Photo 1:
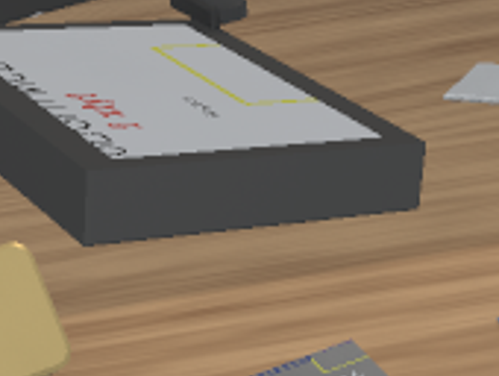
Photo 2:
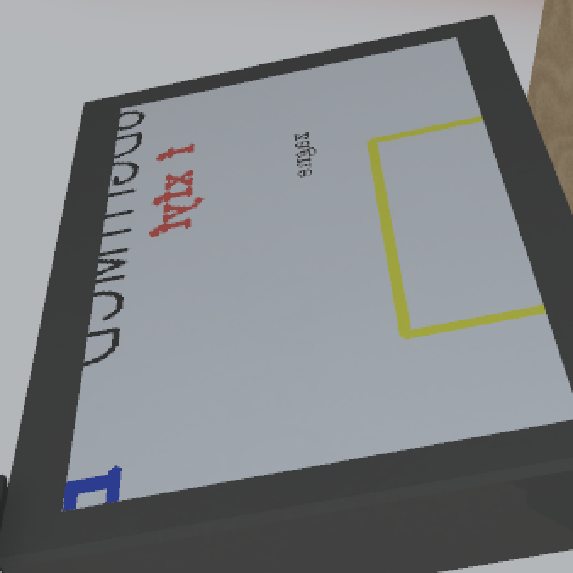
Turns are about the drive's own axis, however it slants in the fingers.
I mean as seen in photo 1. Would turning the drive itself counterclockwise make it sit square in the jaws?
Yes

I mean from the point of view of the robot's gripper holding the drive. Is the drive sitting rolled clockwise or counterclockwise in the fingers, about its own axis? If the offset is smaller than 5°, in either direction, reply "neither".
Counterclockwise

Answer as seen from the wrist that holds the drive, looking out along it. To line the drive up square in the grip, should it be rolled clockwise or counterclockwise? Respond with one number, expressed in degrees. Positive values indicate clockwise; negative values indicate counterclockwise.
13

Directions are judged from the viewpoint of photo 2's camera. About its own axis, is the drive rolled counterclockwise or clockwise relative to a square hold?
Counterclockwise
